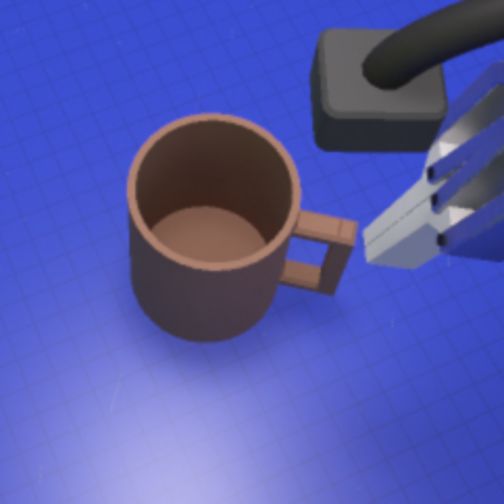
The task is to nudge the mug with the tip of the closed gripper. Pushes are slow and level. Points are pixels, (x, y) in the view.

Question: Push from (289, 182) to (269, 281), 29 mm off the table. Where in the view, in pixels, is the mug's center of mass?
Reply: (220, 241)

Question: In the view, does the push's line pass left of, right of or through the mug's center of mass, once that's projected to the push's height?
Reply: Right of it

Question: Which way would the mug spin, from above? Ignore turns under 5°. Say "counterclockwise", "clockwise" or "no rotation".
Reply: clockwise
